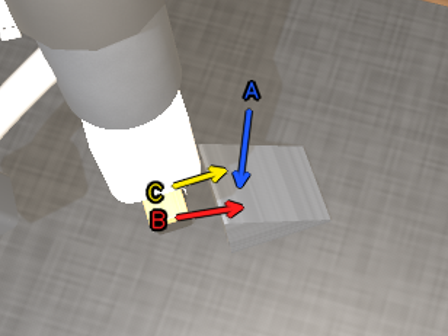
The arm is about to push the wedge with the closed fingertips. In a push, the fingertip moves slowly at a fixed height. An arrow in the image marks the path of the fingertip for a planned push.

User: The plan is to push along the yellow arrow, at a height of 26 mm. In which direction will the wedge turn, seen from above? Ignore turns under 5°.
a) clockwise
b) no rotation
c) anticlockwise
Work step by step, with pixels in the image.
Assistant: The push goes from (174, 185) to (223, 170).
In the image, it goes mostly right.
The center of mass is at (252, 193). Projected to the push's height, it's at (250, 186).
The push's line passes above the center of mass.
Pushing right, above the center of mass, turns it clockwise.
Answer: a
